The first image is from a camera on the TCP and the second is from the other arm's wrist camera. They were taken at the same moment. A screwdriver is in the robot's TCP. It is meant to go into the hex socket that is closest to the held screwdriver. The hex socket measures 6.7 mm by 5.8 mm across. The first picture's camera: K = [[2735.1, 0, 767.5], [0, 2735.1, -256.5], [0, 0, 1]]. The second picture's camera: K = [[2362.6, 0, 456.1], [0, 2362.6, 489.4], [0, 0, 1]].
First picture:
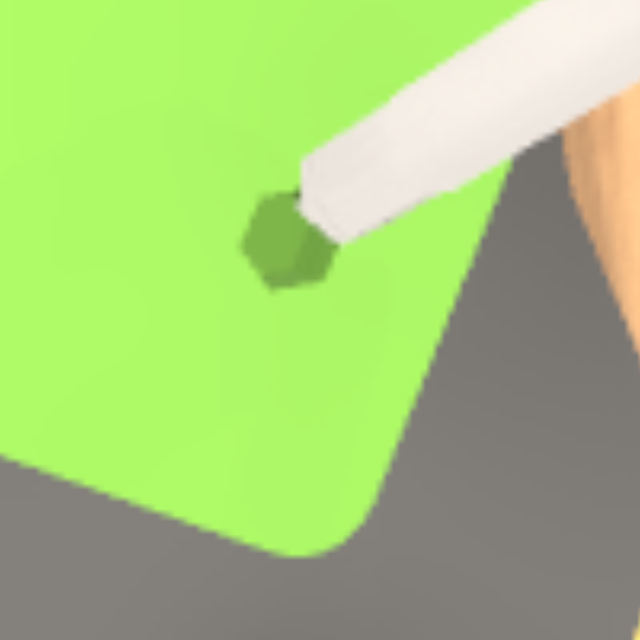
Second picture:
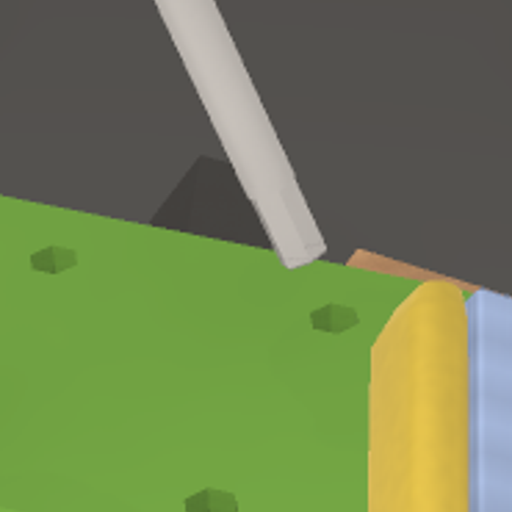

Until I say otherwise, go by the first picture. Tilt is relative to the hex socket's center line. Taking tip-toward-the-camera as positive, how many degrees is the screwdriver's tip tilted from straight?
8.3 degrees
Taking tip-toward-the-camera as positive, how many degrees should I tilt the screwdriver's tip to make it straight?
-8.3 degrees
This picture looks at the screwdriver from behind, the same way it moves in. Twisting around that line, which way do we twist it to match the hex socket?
Clockwise.
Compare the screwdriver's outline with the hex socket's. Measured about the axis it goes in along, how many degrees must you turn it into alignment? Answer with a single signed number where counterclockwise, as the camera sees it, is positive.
-12.9 degrees
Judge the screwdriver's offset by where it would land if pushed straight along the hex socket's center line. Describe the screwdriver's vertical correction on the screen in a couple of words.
Move it down
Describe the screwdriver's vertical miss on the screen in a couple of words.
Too far up
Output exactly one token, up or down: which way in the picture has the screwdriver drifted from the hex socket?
up
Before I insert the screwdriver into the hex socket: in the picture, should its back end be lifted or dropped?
Dropped
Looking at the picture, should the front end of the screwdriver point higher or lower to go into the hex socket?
higher
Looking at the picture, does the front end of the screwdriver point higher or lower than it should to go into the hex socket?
lower
